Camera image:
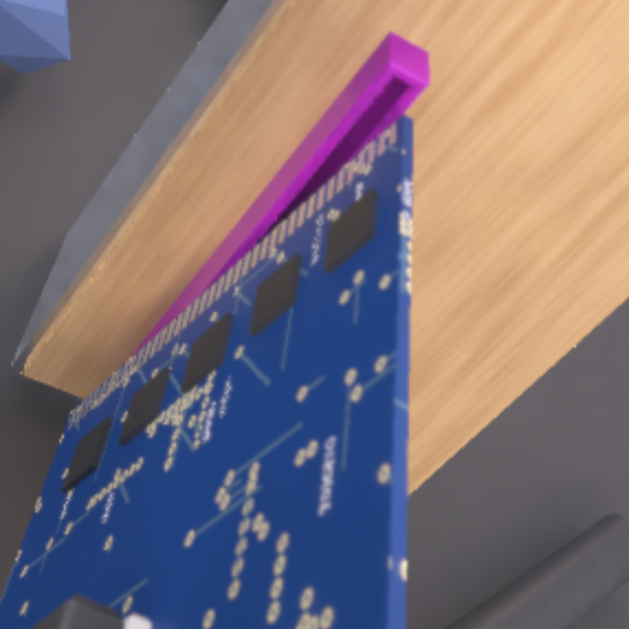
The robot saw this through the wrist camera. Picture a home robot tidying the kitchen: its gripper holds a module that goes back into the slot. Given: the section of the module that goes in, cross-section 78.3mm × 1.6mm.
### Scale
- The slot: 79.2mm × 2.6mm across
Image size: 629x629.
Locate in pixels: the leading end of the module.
(223, 281)

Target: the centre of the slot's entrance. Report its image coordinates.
(246, 271)

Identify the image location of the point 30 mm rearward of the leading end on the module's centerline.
(166, 513)

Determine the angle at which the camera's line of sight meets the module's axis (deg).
51.1°

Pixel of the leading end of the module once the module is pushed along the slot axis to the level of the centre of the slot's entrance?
(227, 262)

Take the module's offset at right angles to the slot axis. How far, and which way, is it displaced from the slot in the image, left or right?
2.9 mm left

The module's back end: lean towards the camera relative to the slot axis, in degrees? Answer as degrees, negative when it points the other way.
-1.1

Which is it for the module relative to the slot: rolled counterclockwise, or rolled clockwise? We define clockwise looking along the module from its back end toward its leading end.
Clockwise

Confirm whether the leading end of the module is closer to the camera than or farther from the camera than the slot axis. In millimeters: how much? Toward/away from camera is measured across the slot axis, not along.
Closer, 1.1 mm

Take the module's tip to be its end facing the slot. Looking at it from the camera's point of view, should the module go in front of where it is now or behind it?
behind
